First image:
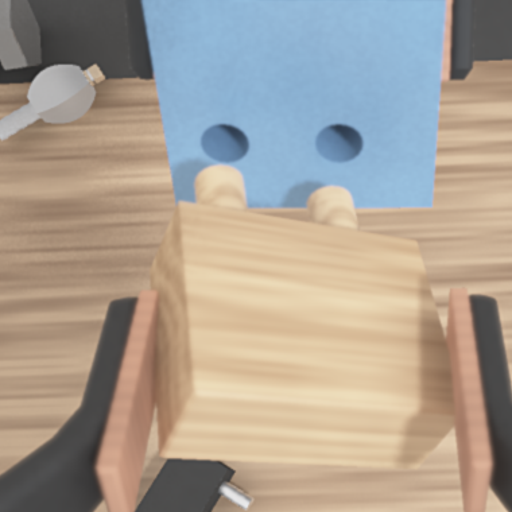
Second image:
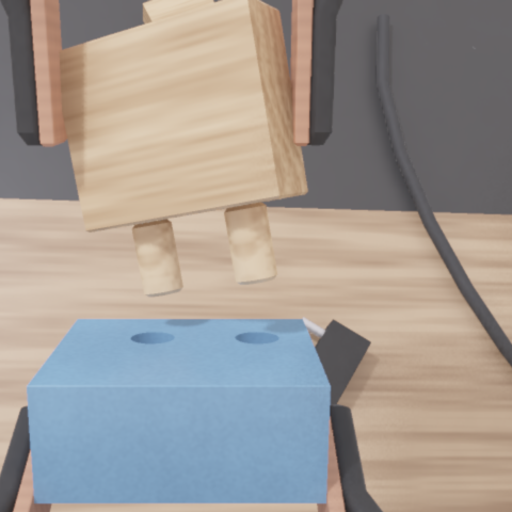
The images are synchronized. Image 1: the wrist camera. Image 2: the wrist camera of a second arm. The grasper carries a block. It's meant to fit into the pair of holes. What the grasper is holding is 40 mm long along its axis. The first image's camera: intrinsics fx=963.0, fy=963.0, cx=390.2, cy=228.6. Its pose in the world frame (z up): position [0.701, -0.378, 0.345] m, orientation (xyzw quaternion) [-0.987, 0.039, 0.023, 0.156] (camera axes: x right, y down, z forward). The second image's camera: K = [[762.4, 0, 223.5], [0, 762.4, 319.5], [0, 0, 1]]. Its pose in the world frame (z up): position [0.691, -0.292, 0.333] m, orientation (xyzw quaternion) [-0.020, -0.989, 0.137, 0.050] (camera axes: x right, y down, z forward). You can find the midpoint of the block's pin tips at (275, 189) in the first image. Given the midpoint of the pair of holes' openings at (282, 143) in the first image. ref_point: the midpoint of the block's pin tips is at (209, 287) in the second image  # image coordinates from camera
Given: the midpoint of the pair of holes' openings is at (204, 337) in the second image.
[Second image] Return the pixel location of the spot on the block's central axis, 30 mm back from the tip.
(175, 96)
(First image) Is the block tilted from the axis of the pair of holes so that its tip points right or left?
left
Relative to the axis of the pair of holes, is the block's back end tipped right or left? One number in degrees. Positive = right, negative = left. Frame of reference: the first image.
11
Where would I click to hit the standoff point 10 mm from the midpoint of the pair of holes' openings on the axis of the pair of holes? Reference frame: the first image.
(278, 187)
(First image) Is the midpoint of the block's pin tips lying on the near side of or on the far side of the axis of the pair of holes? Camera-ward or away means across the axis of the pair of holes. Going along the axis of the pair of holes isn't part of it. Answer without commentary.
far side
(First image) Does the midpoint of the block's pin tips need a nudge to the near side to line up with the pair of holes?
yes
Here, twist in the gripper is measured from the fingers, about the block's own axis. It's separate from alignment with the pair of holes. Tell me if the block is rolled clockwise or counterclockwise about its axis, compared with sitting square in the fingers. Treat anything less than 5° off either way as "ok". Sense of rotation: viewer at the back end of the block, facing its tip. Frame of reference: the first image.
clockwise
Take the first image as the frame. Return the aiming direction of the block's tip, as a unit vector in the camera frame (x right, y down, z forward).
[-0.20, -0.73, 0.65]
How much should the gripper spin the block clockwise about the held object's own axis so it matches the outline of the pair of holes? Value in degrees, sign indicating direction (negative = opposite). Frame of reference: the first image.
-24
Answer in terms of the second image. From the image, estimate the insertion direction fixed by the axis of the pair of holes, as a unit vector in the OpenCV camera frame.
[0.00, 0.97, 0.25]
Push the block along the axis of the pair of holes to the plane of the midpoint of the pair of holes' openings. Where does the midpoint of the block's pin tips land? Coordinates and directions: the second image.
(209, 333)
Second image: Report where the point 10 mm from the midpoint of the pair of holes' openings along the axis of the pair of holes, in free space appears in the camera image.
(204, 275)
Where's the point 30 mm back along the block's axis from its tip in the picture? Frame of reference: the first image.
(305, 364)
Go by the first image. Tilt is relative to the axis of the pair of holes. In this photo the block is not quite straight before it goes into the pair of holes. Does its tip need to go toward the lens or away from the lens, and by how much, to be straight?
Away from the lens, 5°
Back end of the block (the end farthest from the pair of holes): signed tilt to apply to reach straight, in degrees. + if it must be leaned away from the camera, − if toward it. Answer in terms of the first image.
-5°
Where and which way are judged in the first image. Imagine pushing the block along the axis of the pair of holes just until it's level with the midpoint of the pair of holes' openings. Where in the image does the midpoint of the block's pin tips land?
(278, 156)
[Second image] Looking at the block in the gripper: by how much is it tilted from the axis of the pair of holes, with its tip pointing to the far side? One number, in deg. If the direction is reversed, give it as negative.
-6
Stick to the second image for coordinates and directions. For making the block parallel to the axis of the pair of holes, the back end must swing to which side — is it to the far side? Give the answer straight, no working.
no
